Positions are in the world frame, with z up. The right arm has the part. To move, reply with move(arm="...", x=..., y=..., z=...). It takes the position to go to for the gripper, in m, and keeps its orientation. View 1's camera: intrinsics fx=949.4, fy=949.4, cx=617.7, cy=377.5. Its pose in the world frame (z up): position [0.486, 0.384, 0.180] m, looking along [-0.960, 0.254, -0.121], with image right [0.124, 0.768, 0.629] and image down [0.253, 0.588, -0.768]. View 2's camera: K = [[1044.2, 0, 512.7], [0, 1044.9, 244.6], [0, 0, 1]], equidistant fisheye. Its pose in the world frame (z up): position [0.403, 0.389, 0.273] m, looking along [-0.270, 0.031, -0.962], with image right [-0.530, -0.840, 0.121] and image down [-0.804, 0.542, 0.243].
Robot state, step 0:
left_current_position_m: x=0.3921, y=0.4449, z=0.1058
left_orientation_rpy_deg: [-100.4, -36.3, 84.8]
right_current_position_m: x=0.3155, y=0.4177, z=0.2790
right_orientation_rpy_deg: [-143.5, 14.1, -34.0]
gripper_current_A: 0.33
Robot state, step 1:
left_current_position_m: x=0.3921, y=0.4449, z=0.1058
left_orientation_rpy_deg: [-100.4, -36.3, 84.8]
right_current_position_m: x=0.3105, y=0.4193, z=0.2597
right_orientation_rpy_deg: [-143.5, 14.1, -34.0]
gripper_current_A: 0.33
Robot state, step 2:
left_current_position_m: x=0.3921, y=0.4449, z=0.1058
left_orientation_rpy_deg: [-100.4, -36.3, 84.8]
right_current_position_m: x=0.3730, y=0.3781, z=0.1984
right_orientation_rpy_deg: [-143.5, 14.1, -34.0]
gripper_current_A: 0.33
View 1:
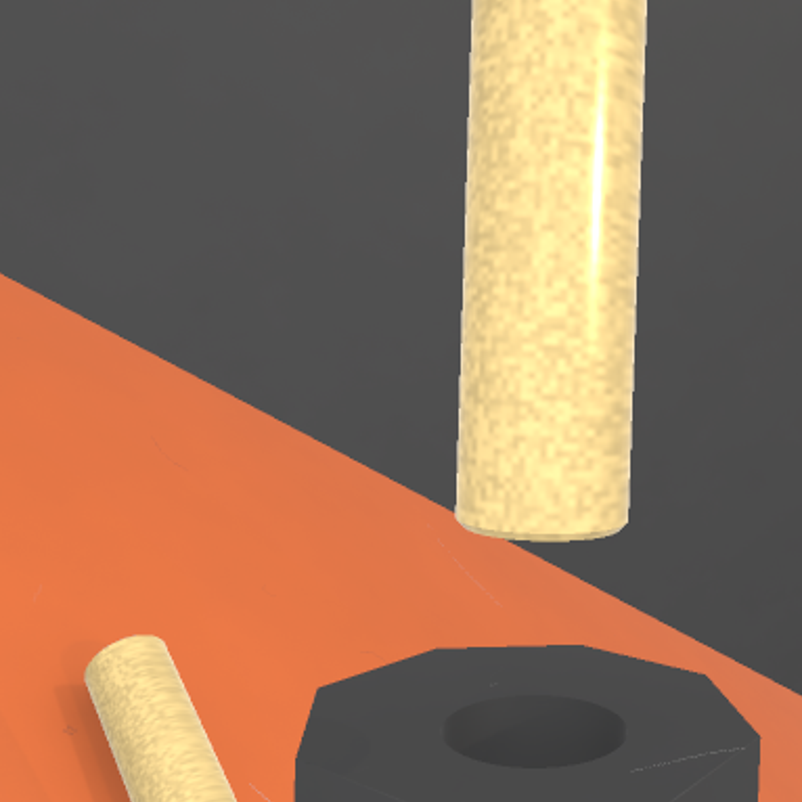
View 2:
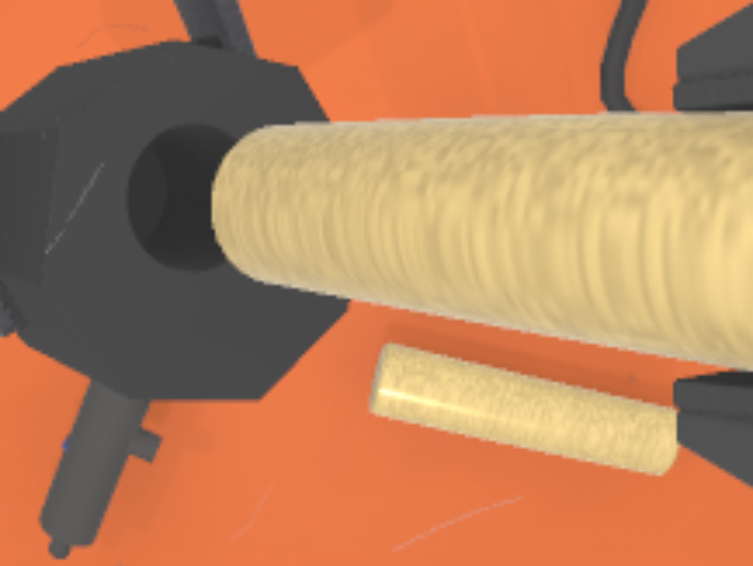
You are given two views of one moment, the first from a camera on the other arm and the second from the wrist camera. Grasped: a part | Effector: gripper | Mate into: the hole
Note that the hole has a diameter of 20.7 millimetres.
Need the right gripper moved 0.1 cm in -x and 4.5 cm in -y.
move(arm="right", x=0.3720, y=0.3331, z=0.1984)
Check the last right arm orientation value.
[-143.5, 14.1, -34.0]
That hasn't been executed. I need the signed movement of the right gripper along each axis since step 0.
x=0.0575, y=-0.0396, z=-0.0806
